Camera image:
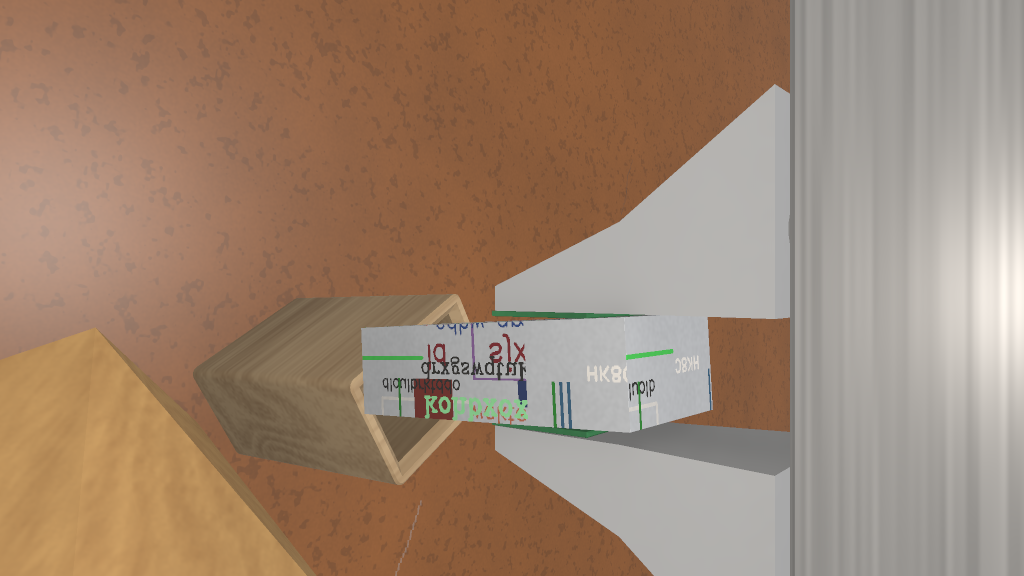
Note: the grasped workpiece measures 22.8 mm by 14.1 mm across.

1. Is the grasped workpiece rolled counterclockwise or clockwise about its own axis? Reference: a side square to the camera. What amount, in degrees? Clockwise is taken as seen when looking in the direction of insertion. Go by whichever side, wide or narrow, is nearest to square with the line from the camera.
counterclockwise, 5°

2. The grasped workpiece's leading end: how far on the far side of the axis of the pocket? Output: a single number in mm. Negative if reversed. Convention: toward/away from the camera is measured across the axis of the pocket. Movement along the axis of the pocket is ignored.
-5.3

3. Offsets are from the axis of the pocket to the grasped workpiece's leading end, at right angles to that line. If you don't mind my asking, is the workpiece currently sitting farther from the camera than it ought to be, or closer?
closer

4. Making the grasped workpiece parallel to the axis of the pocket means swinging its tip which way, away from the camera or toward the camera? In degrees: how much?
toward, 2°

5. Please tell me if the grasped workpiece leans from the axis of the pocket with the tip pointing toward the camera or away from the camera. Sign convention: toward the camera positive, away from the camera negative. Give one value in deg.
-2

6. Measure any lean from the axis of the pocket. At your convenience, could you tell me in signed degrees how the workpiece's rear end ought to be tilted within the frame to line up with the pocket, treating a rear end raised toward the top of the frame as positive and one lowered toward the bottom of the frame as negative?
-2°

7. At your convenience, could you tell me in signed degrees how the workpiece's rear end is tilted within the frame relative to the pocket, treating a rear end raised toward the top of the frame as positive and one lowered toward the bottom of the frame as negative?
+2°

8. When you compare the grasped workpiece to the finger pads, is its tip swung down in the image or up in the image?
down

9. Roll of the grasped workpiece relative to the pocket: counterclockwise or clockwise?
clockwise

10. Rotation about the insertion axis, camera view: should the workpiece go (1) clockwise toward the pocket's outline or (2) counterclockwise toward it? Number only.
2

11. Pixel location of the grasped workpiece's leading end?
(414, 365)

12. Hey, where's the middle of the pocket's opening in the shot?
(430, 385)

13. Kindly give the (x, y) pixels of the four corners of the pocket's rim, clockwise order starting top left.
(369, 389), (454, 313), (482, 382), (404, 463)

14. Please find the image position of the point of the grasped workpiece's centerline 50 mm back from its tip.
(669, 367)

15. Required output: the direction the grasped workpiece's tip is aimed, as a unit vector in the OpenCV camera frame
[-0.77, 0.06, 0.64]

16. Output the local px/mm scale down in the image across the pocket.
5.6

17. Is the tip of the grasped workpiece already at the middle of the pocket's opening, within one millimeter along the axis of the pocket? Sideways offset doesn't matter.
yes

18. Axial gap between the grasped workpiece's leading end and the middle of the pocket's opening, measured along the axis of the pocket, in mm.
0.7 mm

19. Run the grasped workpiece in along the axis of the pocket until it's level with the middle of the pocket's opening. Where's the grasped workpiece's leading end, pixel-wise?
(411, 365)

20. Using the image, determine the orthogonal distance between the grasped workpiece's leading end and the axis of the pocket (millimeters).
6.2 mm
